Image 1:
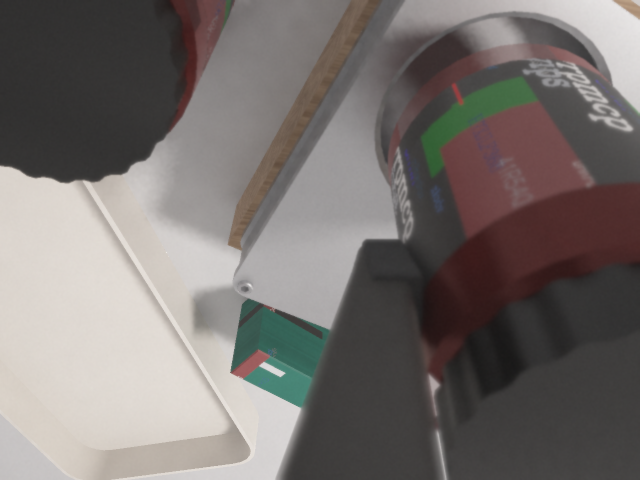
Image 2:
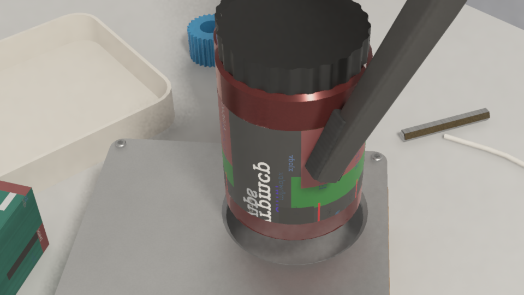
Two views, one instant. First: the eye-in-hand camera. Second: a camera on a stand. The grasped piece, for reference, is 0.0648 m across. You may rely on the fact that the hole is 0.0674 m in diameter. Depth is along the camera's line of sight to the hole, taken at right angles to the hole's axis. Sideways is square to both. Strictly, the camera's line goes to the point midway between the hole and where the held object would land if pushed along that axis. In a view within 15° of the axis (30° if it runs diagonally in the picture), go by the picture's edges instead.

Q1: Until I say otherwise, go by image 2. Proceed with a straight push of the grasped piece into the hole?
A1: Yes. It's lined up and straight, so guide it straight in.
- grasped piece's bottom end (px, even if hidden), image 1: [498, 152]
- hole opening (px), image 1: [491, 131]
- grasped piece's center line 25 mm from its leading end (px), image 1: [521, 201]
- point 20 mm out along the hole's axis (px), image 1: [507, 165]
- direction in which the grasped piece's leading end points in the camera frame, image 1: [0.01, -0.63, 0.78]
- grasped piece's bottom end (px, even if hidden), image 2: [293, 192]
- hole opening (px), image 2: [294, 208]
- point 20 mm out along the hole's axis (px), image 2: [294, 178]
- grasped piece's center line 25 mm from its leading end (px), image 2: [293, 153]
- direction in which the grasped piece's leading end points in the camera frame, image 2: [0.03, 0.74, 0.67]
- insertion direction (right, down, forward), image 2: [0.03, 0.74, 0.67]
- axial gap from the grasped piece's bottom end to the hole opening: 11.3 mm
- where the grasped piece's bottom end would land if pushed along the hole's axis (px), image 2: [293, 208]
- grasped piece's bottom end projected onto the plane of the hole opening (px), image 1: [490, 133]

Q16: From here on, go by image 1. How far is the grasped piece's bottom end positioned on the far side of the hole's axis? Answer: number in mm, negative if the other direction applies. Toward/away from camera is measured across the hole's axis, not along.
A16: 0.4

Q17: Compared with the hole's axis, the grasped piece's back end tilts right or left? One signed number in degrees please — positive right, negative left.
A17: 0
